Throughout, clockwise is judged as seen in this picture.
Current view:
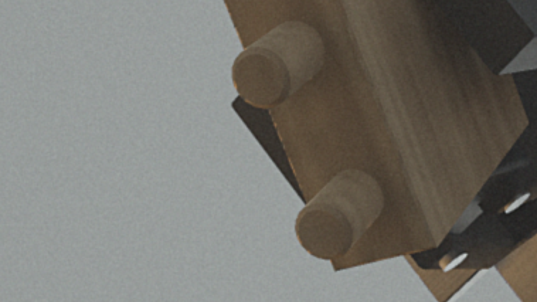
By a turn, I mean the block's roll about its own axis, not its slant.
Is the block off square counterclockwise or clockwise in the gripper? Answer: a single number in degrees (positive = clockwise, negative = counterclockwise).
+28.0
